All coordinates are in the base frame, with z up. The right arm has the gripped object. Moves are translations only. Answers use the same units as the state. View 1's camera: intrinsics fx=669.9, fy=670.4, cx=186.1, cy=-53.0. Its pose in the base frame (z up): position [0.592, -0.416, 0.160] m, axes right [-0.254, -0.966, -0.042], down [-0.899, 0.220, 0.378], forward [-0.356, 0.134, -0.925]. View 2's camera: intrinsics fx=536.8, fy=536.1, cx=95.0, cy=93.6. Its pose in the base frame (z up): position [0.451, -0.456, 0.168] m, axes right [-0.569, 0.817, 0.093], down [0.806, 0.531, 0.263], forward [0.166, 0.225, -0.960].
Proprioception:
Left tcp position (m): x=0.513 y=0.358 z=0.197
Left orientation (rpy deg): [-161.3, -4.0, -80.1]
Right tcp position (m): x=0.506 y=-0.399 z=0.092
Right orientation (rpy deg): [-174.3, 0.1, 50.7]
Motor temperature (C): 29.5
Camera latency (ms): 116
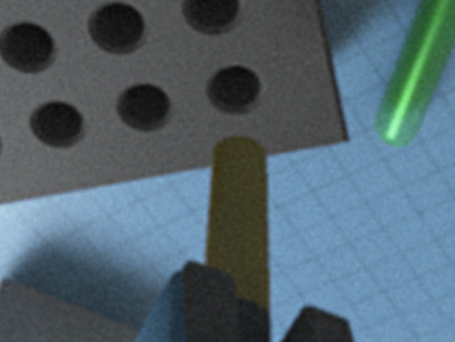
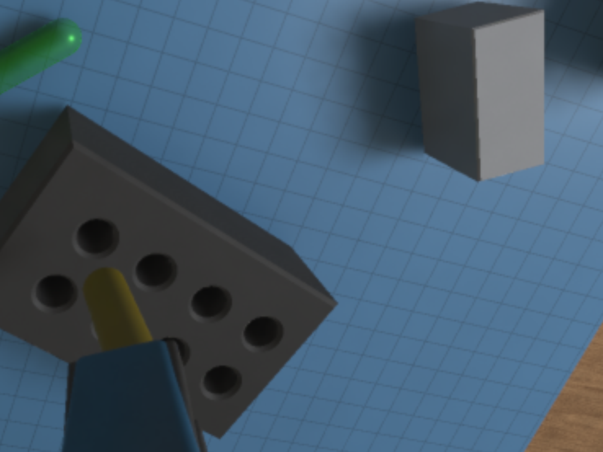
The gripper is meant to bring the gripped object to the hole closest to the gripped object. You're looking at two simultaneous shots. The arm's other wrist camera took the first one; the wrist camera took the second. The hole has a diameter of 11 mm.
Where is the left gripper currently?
x=0.513 y=0.358 z=0.197
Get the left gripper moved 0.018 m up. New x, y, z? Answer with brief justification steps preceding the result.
Now at x=0.513 y=0.358 z=0.197
Move by x=0.000 y=0.000 z=0.018
x: 0.513 + 0.000 = 0.513
y: 0.358 + 0.000 = 0.358
z: 0.197 + 0.018 = 0.215
=> x=0.513 y=0.358 z=0.215
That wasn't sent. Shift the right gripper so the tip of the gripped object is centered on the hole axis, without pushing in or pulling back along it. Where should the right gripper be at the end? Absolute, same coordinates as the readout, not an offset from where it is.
x=0.506 y=-0.399 z=0.092
